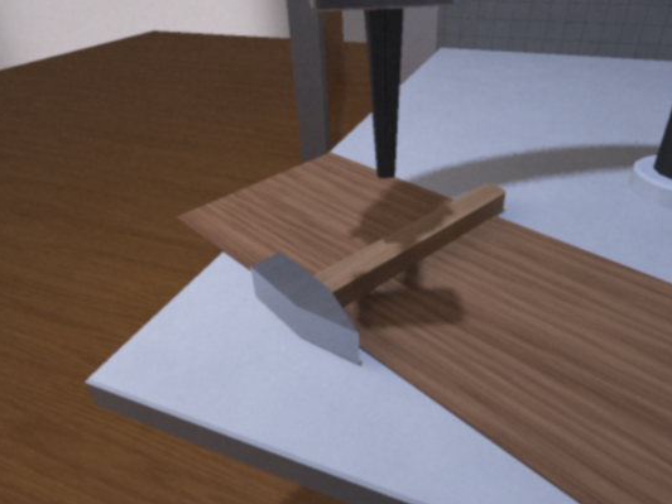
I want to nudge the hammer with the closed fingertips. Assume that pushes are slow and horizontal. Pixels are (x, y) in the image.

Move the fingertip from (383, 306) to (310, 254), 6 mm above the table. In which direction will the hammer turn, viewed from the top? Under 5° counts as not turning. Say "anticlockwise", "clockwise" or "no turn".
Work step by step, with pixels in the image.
In the image, it goes mostly left.
The center of mass is at (317, 291). Projected to the push's height, it's at (317, 298).
The push's line passes above the center of mass.
Pushing left, above the center of mass, turns it counterclockwise.
Answer: anticlockwise
